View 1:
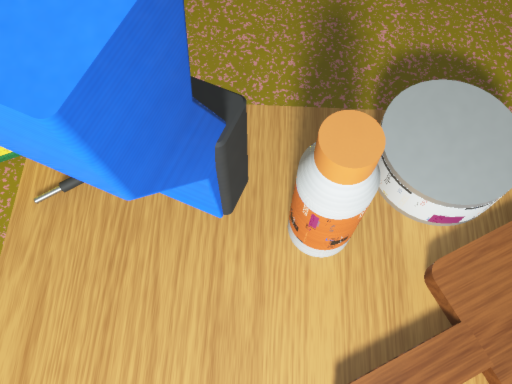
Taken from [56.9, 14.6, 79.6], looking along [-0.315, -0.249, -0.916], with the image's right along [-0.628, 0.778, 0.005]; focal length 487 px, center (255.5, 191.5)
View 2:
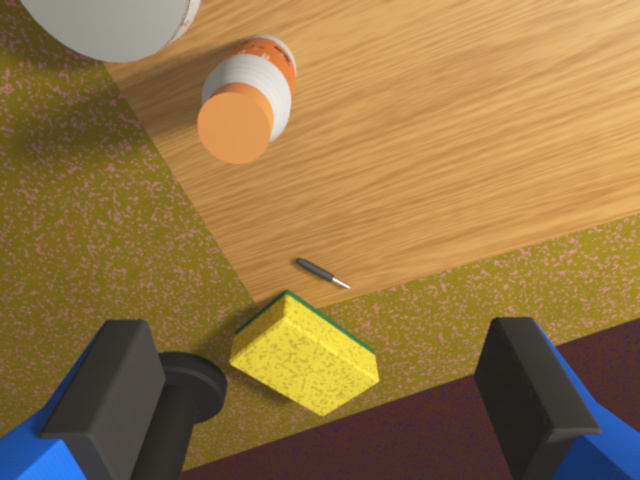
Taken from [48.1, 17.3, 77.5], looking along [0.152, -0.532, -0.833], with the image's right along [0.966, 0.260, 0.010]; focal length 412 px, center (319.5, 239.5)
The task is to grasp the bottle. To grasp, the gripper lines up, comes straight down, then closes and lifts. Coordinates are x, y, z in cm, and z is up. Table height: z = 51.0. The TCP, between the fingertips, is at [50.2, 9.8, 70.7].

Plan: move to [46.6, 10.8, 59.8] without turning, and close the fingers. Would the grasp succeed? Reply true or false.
true

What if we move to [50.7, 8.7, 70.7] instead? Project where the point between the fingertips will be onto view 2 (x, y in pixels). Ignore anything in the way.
[331, 382]

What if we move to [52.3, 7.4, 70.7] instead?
[371, 420]

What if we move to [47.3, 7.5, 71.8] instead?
[180, 429]

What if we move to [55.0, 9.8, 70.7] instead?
[499, 381]

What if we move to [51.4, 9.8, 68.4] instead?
[359, 296]

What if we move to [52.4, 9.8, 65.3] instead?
[378, 243]
